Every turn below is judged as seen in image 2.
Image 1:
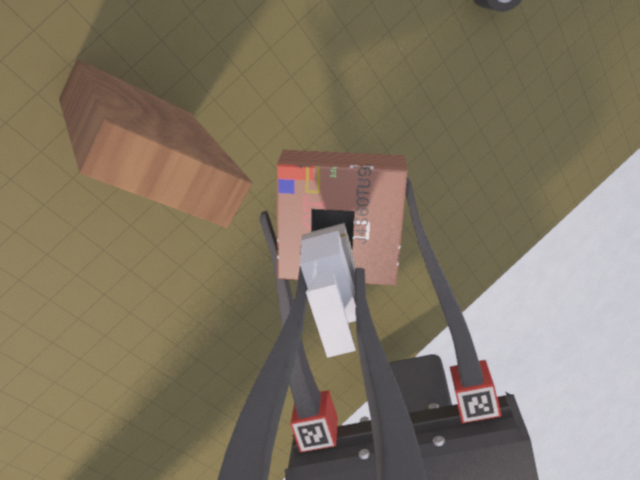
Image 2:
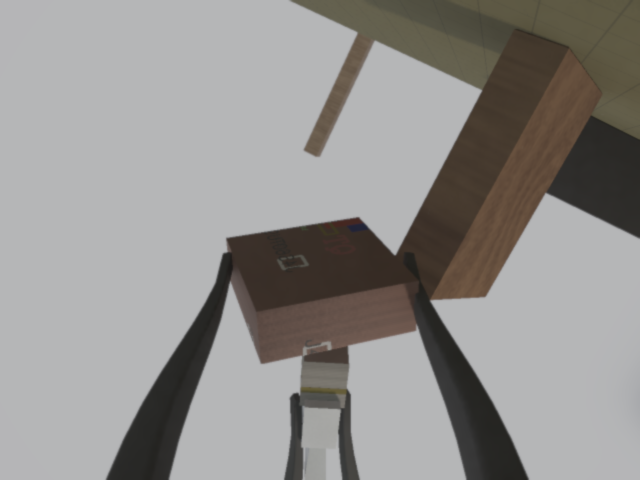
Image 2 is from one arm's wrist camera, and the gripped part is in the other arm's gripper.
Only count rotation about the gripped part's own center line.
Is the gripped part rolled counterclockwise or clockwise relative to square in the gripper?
clockwise
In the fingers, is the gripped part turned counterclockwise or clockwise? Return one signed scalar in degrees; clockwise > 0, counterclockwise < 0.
18
